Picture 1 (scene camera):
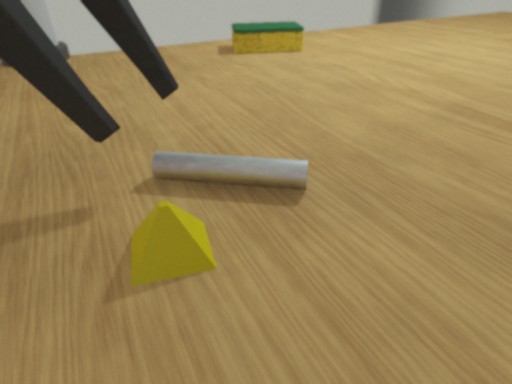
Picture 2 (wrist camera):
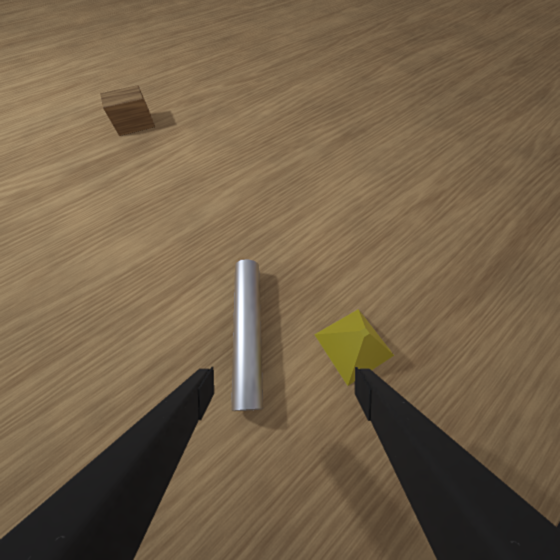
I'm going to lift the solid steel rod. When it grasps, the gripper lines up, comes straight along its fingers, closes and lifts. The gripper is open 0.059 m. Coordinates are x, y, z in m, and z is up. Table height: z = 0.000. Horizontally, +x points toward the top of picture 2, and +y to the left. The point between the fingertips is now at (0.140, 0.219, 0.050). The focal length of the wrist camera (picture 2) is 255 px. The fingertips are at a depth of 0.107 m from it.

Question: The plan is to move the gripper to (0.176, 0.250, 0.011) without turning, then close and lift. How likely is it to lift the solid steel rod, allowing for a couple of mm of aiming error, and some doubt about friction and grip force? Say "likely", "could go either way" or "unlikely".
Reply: likely
